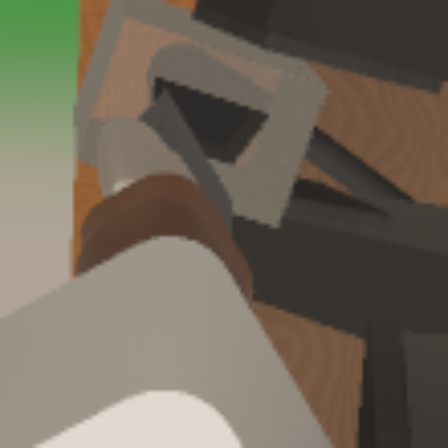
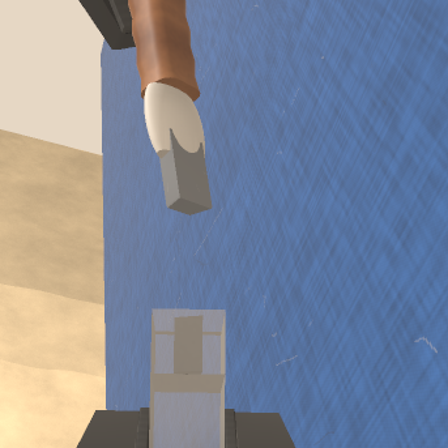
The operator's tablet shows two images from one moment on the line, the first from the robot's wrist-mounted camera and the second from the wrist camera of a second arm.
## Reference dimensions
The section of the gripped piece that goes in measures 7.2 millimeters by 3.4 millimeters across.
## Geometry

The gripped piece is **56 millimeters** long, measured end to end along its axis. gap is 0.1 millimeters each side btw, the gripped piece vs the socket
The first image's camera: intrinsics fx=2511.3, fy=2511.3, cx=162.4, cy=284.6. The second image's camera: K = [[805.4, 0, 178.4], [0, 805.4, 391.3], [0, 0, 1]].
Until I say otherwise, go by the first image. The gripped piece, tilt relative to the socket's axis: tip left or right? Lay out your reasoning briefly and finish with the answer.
Tip at [171, 157]
30 mm back along its center line: [163, 356]
If it were straight, that would be at [205, 262]
The difference has a component of 41.9 px left
At about 23.37 px/mm, that's 41.9 / 23.37 = 1.8 mm
Its back end leans asin(1.8 / 30) = 3° that way, so its tip points right
Final answer: Right
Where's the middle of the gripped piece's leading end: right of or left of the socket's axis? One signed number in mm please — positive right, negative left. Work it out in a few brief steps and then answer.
Tip at [171, 157], socket at [202, 123]
Gap along the axis ≈ 17.5 mm
Pushed straight in, it lands at [158, 115]
Its miss has a component of 44.3 px left
Scale that way ≈ 16.36 px/mm
Offset = 44.3 / 16.36 = 2.7 mm
Final answer: -2.7
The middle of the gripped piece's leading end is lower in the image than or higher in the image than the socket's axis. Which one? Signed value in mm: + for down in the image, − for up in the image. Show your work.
Tip at [171, 157], socket at [202, 123]
Gap along the axis ≈ 17.5 mm
Pushed straight in, it lands at [158, 115]
Its miss has a component of 8.9 px up in the image
Scale that way ≈ 16.27 px/mm
Offset = 8.9 / 16.27 = 0.5 mm
Final answer: -0.5
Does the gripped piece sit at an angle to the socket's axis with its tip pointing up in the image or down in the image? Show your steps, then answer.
Tip at [171, 157]
30 mm back along its center line: [163, 356]
If it were straight, that would be at [205, 262]
The difference has a component of 95.9 px down in the image
At about 22.89 px/mm, that's 95.9 / 22.89 = 4.2 mm
Its back end leans asin(4.2 / 30) = 8° that way, so its tip points up in the image
Final answer: Up
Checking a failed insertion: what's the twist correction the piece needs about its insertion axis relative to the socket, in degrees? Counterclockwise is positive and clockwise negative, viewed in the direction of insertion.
41°
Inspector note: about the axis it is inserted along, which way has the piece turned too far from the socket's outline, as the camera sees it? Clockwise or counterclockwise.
clockwise
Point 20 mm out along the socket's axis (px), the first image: [224, 174]
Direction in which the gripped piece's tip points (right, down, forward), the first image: [0.02, -0.33, 0.94]
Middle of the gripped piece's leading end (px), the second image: [187, 207]
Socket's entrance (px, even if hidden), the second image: [188, 322]
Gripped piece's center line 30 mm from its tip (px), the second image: [159, 18]
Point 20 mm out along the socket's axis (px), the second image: [190, 182]
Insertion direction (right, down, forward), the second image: [-0.02, 0.98, -0.18]
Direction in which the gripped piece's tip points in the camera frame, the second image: [0.14, 0.97, -0.19]
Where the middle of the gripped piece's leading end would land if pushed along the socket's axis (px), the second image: [185, 328]
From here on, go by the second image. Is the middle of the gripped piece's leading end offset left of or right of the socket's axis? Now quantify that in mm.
Left, 0.4 mm
